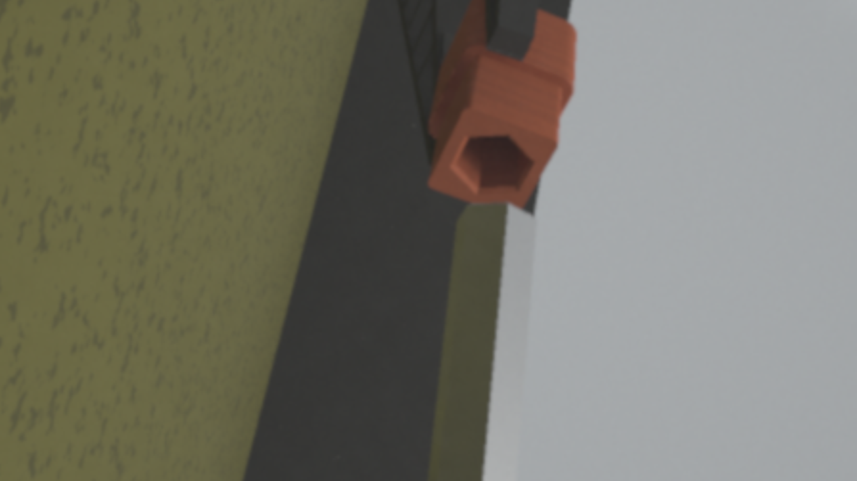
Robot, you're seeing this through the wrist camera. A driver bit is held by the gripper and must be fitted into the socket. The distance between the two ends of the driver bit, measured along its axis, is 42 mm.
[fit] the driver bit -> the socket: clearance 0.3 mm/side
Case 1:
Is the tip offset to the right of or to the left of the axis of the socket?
right
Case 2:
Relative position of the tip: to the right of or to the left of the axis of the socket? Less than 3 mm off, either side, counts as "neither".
neither
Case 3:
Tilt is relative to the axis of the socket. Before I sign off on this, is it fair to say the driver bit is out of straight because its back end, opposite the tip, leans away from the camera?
Yes
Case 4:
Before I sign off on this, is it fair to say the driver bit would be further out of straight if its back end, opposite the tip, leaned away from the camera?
Yes
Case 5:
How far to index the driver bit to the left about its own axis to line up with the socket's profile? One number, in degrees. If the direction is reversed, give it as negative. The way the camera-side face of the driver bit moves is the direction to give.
-4
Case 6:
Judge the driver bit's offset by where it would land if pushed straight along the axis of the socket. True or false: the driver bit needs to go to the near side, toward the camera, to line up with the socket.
False
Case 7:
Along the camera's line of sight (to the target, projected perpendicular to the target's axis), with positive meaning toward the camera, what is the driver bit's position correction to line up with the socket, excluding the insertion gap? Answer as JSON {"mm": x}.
{"mm": -7.4}
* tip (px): (497, 215)
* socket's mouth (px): (492, 164)
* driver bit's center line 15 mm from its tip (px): (483, 358)
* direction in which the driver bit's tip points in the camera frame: [0.09, -0.91, 0.41]
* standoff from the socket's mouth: 0.0171 m
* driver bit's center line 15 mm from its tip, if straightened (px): (483, 324)
